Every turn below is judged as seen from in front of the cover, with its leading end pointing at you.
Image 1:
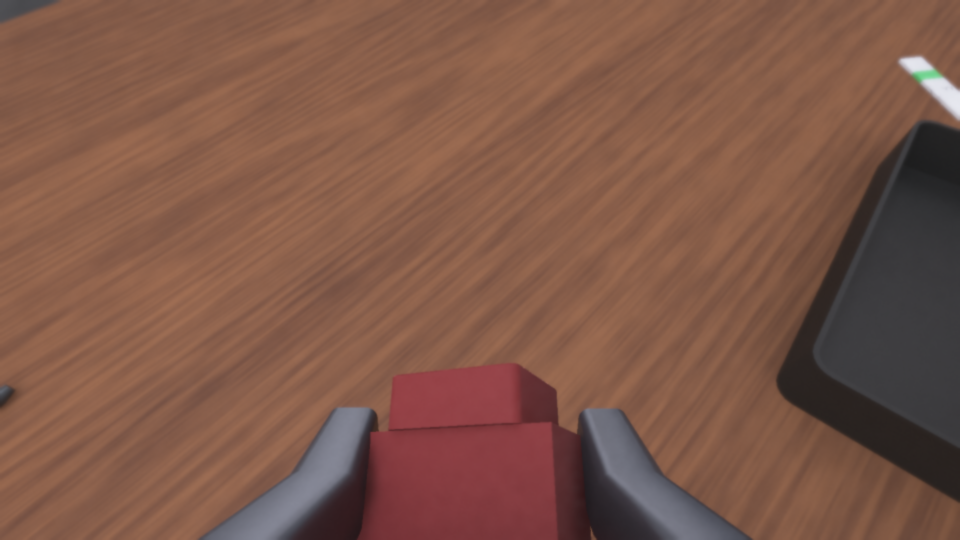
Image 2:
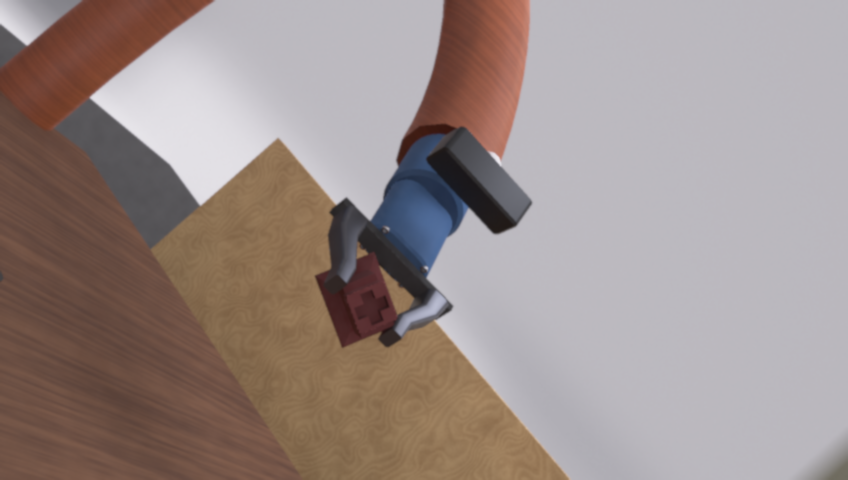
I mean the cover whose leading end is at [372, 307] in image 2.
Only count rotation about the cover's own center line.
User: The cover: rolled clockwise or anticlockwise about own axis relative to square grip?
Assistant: clockwise
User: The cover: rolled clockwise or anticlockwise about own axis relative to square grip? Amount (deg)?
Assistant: clockwise, 24 degrees
